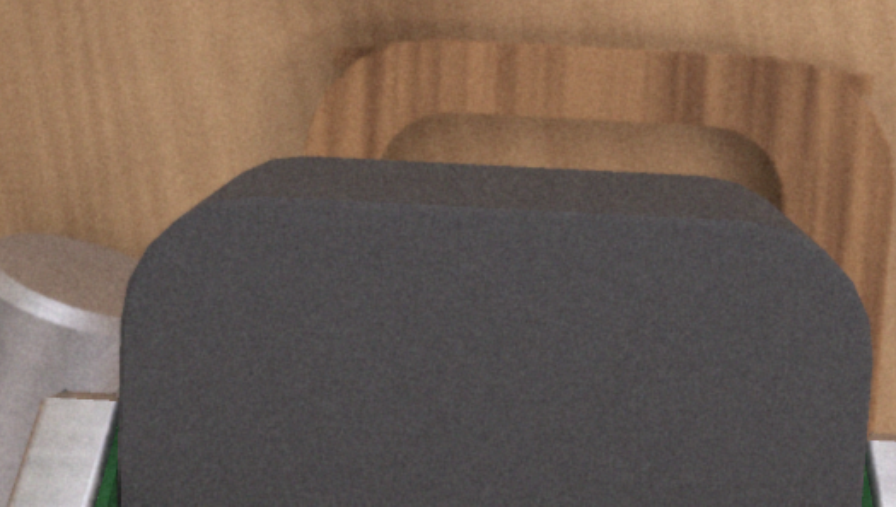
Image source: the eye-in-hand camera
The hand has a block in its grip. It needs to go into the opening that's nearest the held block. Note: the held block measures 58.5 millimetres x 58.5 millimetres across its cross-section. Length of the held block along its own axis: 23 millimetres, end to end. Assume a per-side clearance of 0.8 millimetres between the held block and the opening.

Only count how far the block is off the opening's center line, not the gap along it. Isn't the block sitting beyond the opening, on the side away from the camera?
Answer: No

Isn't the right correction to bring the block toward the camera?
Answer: No

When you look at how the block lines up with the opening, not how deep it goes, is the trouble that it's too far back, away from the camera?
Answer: No

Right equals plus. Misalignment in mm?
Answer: -8.6 mm

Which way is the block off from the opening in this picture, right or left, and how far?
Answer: Left, 8.6 mm

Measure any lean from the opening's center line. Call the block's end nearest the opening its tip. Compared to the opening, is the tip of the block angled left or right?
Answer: Left.
